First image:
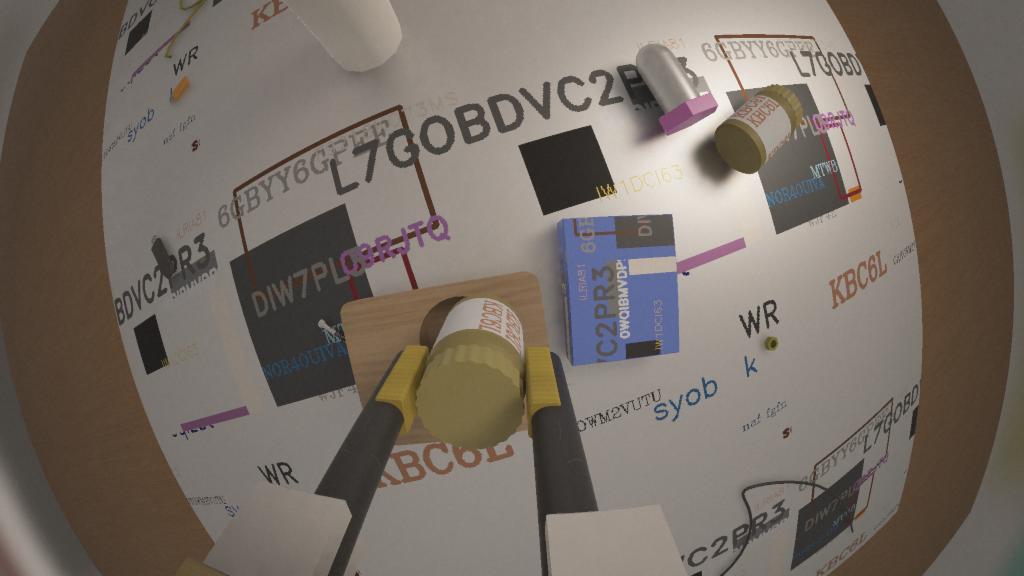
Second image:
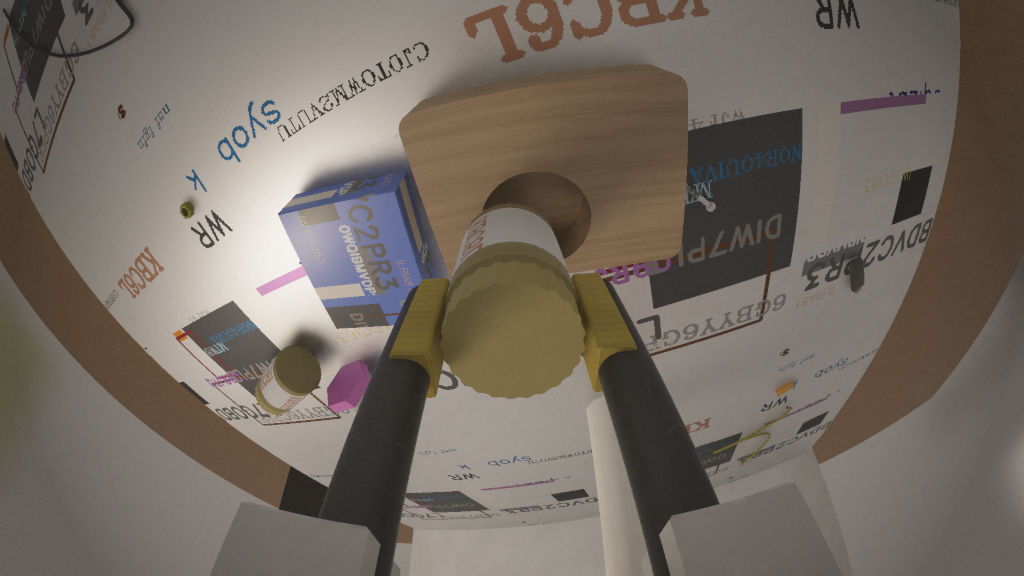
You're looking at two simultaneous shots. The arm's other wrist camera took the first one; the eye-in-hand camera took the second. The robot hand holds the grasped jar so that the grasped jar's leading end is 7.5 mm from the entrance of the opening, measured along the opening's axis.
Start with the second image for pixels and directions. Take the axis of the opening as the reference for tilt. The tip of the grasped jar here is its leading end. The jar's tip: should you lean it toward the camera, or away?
toward

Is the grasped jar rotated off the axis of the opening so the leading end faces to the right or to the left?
Left

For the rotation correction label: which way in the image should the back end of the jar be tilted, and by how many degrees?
Left, 2°

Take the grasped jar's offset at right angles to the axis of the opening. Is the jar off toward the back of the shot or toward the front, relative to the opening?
Toward the back

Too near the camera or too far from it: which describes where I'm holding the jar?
Too far from it.

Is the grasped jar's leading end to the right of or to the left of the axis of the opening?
Left

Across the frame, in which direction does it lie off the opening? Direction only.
left

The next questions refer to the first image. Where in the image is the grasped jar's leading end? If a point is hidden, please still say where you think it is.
[483, 329]

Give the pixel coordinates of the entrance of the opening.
[462, 340]

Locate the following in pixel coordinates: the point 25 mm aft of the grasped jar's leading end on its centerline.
[479, 351]

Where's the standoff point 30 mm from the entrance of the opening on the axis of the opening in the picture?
[454, 353]

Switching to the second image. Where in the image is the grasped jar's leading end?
[509, 247]

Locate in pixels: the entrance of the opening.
[536, 222]

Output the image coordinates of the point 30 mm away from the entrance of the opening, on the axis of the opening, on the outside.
[541, 264]

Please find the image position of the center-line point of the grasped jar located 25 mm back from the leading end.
[510, 272]

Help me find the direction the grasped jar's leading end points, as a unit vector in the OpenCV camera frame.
[-0.02, -0.46, 0.89]

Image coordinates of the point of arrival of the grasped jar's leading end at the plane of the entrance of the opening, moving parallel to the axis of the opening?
[509, 237]

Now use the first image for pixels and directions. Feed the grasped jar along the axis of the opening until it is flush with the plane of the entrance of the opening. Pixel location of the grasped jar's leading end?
[484, 327]

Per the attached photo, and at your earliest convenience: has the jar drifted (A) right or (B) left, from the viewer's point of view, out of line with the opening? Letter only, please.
A

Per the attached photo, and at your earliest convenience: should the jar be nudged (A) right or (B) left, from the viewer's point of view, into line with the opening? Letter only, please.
B

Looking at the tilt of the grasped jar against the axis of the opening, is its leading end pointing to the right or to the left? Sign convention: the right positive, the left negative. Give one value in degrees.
1
